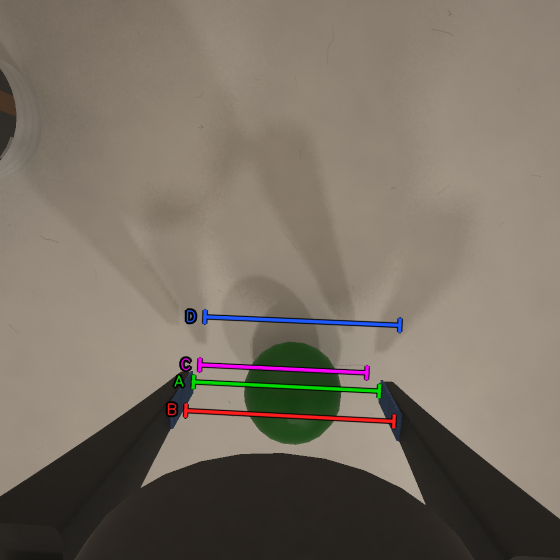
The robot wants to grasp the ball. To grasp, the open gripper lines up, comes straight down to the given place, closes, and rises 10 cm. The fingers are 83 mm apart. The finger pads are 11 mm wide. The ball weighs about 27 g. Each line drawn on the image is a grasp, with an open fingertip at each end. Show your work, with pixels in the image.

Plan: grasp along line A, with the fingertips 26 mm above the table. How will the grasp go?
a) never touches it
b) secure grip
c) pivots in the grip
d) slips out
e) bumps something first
Open fingertips: (193, 381) and (379, 391)
Way in: clear.
The fingers overlap it by 18 mm from their tips.
Width at the pads: 42 mm
Once gripped, the pads press on it about 10° from head-on.
Weight: about 27 g
Center of mass: (292, 390), 4 mm horizontally from the middle of where it's gripped
The pads can hold that.
Answer: b
